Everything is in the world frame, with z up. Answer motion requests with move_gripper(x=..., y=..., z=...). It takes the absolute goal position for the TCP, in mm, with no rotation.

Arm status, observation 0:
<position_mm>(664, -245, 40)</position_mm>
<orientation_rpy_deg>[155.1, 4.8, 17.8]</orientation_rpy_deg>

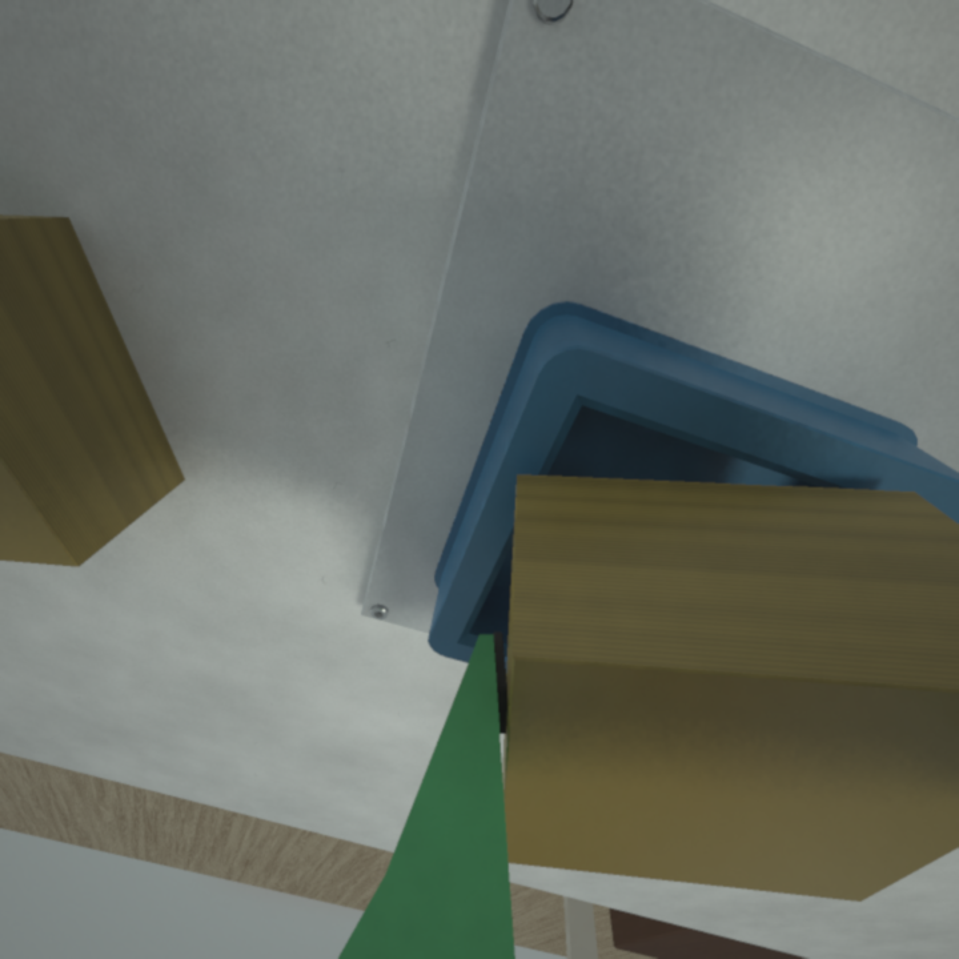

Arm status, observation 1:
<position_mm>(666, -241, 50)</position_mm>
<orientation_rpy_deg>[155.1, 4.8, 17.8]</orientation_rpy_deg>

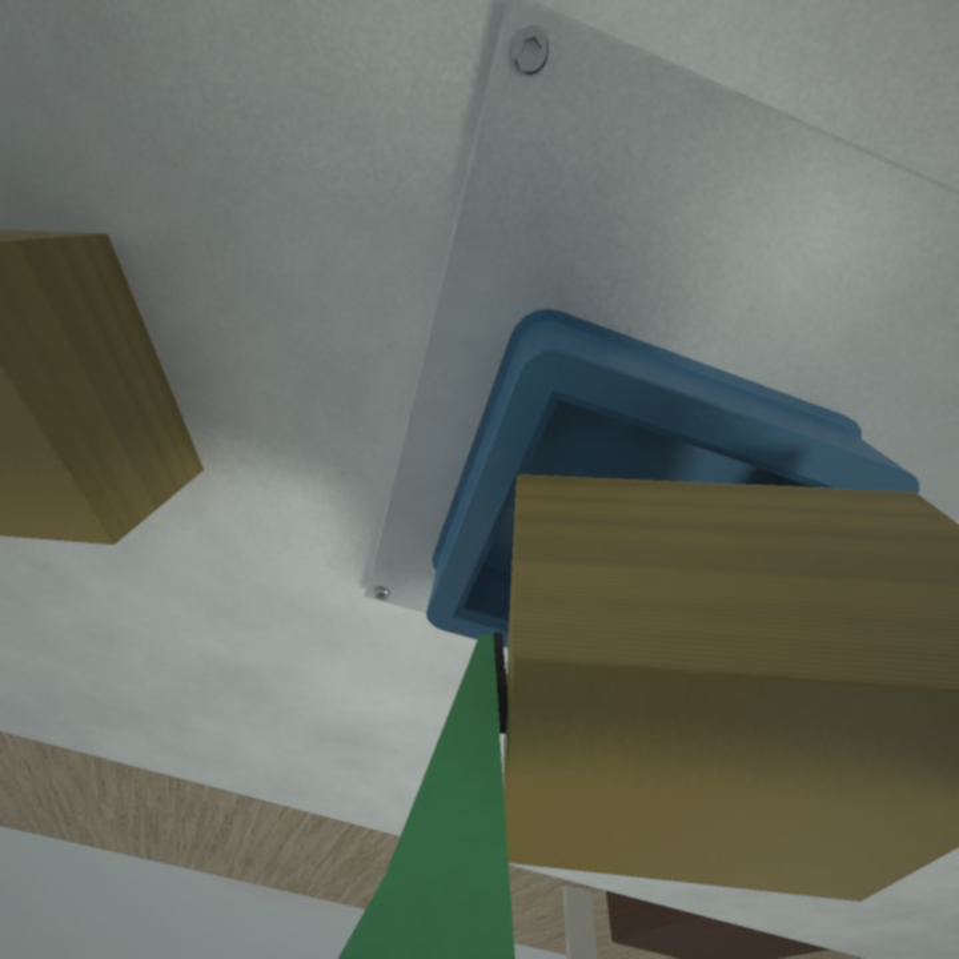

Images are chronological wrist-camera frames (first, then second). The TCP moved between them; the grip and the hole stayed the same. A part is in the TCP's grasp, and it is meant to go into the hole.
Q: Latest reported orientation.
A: [155.1, 4.8, 17.8]
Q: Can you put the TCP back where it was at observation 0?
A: move_gripper(x=664, y=-245, z=40)
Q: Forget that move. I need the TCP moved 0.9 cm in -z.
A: move_gripper(x=666, y=-241, z=41)
